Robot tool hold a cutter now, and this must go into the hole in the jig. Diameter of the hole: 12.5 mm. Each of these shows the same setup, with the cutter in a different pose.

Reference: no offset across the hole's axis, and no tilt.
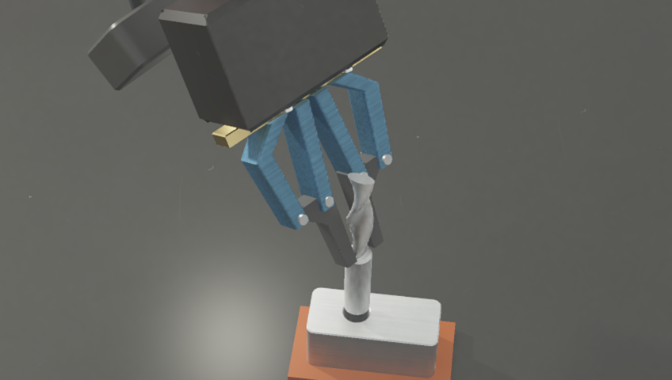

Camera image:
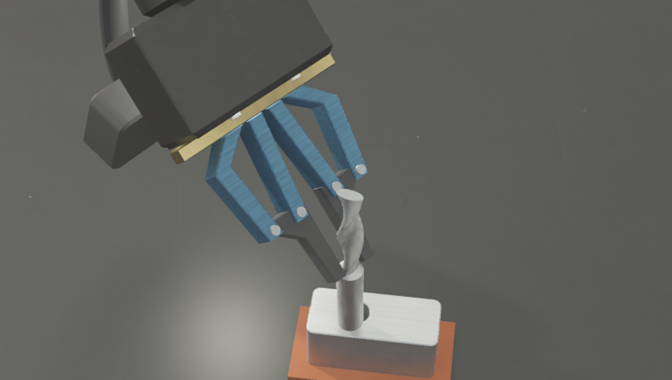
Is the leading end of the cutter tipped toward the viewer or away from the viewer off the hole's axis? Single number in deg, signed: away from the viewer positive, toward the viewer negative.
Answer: 0

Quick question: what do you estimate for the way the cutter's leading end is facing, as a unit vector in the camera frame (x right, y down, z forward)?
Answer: [0.01, 0.67, 0.74]

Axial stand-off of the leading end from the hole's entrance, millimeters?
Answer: 3.0 mm

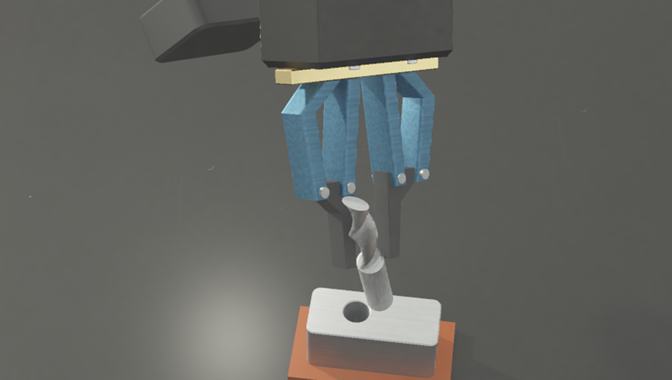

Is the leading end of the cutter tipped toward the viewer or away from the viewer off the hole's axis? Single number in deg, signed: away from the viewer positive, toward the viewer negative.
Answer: 11

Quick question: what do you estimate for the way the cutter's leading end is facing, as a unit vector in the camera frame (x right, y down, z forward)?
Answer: [0.14, 0.51, 0.85]

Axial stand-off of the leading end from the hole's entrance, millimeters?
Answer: 15.8 mm

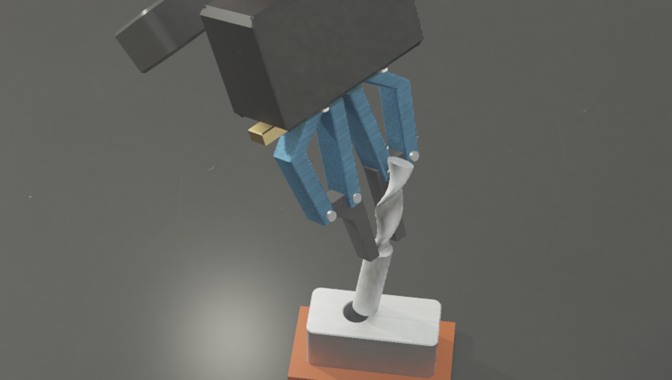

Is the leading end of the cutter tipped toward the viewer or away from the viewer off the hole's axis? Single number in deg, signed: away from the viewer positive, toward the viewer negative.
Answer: -9

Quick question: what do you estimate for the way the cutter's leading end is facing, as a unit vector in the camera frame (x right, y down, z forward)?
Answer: [-0.16, 0.76, 0.62]

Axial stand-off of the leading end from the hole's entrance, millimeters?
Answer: 1.2 mm

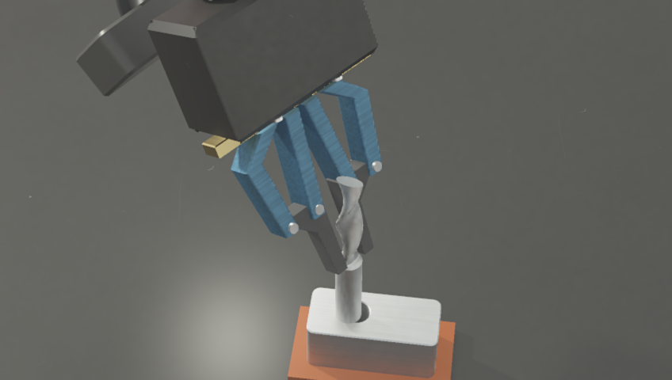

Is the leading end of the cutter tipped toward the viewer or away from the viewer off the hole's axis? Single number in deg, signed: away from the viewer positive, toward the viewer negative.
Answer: -3

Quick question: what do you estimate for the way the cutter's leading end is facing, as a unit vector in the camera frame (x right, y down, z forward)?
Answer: [0.00, 0.70, 0.71]

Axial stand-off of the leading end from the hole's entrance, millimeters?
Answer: 1.9 mm

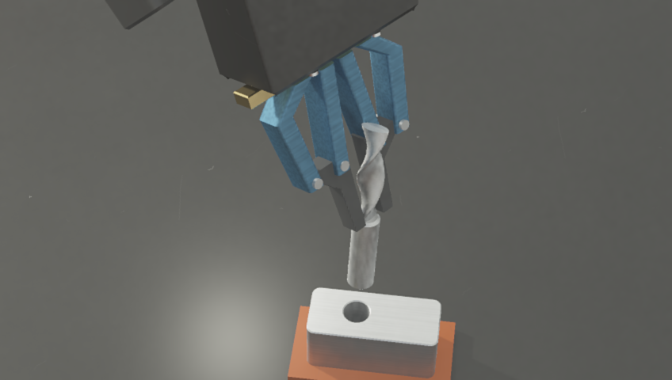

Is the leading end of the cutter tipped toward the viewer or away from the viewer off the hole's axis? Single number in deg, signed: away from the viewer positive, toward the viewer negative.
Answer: -8

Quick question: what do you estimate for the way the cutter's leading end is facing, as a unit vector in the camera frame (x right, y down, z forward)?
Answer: [-0.06, 0.77, 0.64]

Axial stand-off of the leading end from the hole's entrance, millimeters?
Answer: 23.8 mm

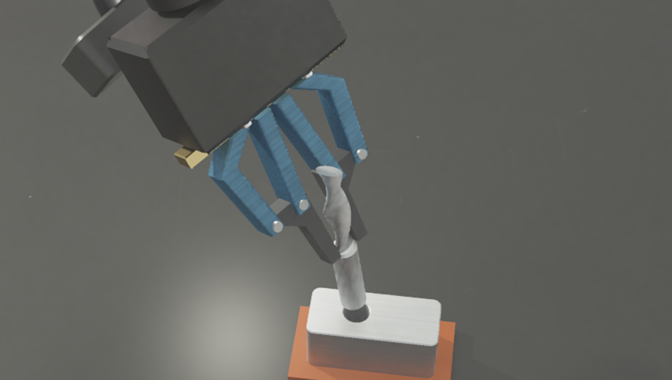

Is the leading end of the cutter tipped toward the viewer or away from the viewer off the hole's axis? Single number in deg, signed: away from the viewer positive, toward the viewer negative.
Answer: -1

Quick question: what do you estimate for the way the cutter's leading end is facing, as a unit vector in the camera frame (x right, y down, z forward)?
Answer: [0.13, 0.67, 0.73]

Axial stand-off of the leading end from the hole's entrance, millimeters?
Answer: 8.3 mm
